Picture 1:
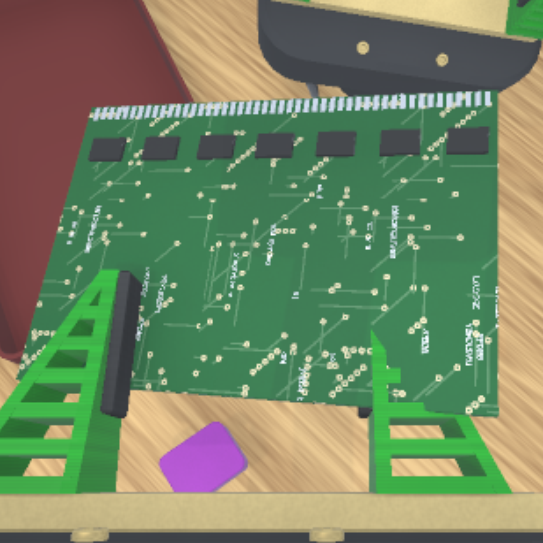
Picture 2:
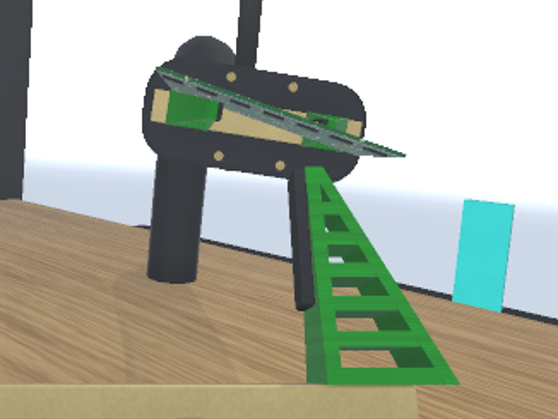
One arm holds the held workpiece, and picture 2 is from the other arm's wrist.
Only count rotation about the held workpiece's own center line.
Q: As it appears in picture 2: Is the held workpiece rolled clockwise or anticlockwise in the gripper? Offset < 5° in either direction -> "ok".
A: clockwise

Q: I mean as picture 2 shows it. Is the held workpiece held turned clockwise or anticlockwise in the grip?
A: clockwise

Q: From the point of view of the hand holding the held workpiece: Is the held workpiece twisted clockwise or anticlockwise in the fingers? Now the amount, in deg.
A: 11° anticlockwise
